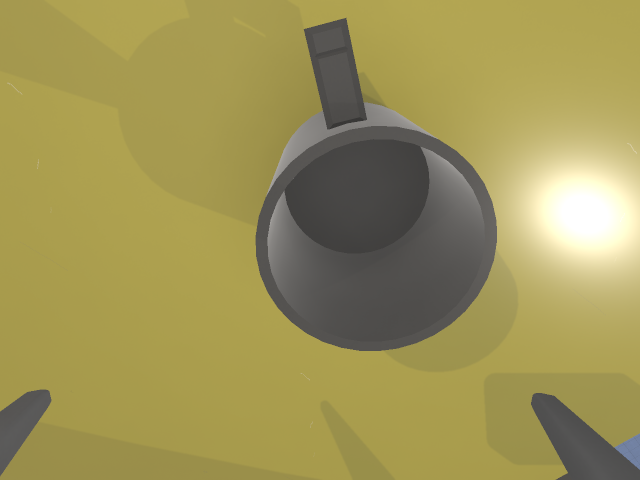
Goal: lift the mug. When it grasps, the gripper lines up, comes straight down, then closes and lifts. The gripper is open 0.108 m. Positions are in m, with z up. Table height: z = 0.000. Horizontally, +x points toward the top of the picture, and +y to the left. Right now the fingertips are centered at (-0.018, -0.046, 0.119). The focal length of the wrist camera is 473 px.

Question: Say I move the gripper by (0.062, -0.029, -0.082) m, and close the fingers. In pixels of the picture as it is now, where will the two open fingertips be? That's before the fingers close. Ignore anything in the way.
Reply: (226, 86) and (542, 90)

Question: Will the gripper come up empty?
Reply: No

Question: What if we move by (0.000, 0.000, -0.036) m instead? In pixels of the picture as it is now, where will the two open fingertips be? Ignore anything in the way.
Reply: (115, 314) and (480, 317)
